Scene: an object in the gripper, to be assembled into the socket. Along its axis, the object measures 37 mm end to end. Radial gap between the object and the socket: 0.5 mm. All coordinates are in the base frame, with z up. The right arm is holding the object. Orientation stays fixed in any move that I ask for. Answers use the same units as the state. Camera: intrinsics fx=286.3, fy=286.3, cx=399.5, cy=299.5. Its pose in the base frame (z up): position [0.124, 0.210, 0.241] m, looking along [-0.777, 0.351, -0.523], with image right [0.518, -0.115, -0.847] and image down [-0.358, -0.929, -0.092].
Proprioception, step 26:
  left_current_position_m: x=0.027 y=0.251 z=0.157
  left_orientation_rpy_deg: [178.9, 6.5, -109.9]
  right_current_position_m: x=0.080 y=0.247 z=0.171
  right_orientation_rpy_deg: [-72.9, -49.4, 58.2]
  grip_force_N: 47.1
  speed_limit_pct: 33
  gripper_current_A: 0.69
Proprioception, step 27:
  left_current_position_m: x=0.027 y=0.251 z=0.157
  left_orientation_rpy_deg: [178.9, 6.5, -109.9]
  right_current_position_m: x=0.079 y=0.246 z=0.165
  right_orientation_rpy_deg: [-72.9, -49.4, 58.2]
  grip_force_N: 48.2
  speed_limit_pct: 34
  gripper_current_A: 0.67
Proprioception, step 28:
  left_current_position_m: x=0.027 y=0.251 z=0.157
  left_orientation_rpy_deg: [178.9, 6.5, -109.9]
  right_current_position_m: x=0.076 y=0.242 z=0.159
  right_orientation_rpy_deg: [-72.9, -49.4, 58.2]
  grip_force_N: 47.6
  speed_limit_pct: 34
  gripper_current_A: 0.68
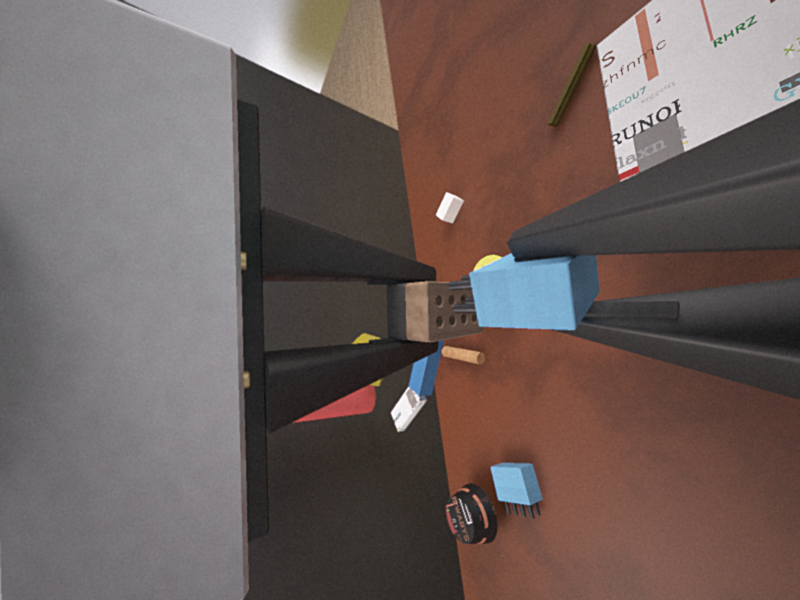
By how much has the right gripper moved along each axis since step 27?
x=-0.003 y=-0.004 z=-0.006

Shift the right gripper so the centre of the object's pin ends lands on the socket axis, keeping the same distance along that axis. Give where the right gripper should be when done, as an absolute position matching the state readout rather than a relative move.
x=0.072 y=0.235 z=0.152
